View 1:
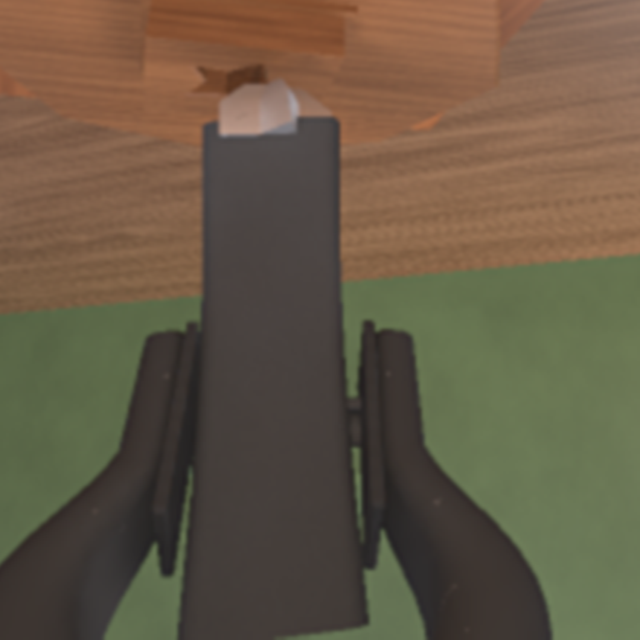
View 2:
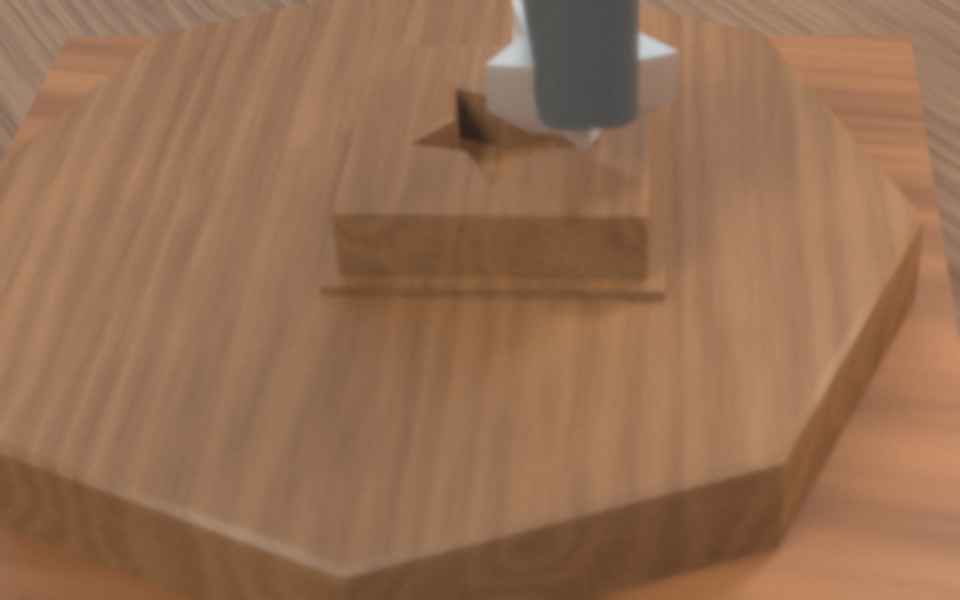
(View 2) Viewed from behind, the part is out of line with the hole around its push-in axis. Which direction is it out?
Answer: Counterclockwise

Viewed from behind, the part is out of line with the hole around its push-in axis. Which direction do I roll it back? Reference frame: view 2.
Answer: Clockwise

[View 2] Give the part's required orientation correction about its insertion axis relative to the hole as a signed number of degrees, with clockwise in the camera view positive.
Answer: 10°

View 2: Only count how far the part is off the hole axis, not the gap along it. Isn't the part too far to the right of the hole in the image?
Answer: Yes

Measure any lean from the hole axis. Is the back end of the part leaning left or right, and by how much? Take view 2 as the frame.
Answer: Right, 2°

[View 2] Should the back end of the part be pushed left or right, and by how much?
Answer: Left, 2°

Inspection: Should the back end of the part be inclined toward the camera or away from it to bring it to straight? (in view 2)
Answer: The back end should be inclined 4° away from the camera.

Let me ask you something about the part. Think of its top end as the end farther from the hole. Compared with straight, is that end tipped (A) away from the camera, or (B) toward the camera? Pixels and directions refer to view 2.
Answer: B

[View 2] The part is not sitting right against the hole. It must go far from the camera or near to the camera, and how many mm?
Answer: Far from the camera, by 6.8 mm.

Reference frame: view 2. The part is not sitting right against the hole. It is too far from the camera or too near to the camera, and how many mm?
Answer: Too near to the camera, by 6.8 mm.

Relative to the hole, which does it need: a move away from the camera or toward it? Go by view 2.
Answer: away
